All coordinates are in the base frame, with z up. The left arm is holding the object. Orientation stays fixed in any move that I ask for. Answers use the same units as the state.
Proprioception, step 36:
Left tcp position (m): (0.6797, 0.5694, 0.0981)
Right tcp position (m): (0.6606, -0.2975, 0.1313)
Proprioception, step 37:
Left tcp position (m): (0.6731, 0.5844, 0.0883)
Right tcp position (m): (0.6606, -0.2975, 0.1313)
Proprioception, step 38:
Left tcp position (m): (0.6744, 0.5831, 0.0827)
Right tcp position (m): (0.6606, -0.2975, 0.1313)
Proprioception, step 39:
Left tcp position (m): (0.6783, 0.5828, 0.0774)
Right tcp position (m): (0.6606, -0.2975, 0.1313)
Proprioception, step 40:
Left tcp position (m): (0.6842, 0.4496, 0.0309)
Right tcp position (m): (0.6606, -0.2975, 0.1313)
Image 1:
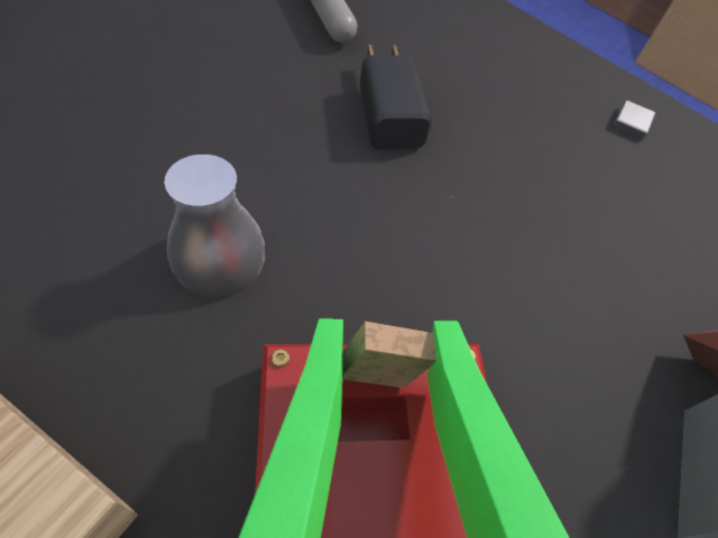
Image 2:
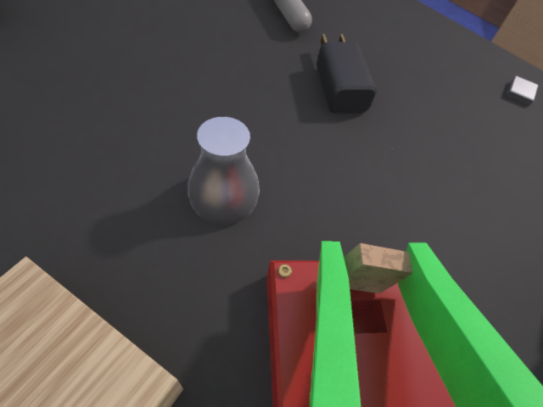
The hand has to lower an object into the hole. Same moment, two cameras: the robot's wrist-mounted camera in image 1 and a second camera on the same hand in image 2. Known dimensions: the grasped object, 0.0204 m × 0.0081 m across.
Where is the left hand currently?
(0.6842, 0.4496, 0.0309)
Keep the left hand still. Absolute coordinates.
(0.6842, 0.4496, 0.0309)
